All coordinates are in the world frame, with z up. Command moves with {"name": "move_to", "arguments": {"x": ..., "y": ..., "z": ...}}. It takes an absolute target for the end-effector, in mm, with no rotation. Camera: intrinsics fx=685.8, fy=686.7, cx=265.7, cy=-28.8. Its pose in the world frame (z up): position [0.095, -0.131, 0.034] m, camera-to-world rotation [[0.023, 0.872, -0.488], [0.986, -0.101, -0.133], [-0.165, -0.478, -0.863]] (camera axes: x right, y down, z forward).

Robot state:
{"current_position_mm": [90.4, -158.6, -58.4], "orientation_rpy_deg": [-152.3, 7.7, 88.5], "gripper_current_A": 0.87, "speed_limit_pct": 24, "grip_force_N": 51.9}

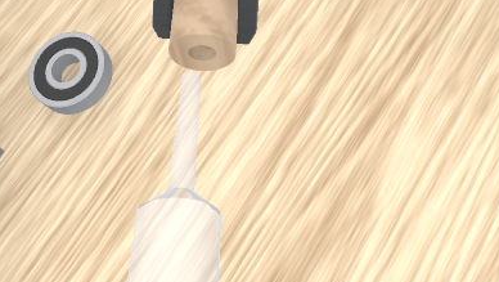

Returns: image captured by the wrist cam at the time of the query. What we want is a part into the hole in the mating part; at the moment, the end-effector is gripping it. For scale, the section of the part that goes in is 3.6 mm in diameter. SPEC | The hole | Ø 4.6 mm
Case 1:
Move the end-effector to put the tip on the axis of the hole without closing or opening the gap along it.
{"name": "move_to", "arguments": {"x": 90.7, "y": -157.6, "z": -60.0}}
